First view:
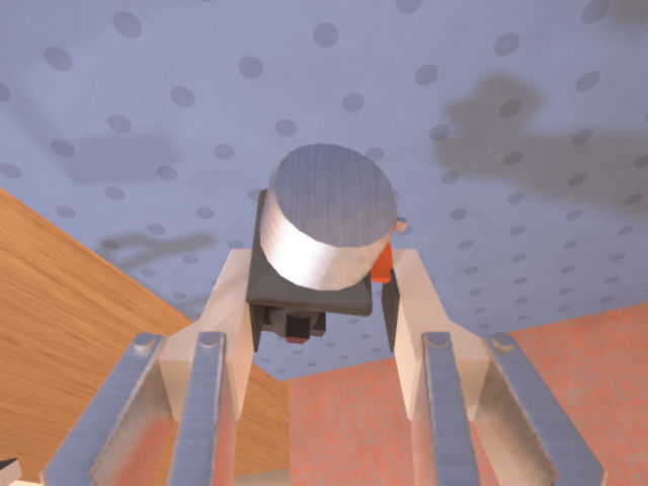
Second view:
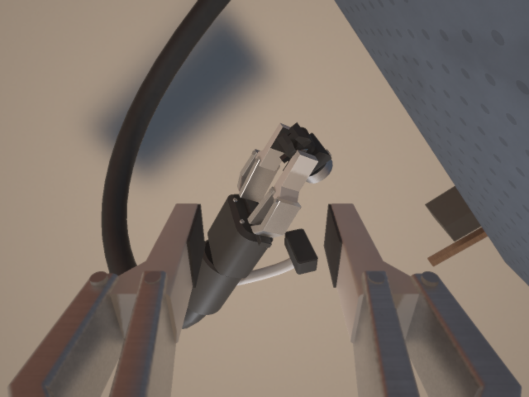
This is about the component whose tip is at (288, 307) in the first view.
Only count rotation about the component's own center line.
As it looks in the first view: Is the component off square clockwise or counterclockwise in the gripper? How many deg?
1° clockwise
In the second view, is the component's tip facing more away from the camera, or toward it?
Toward
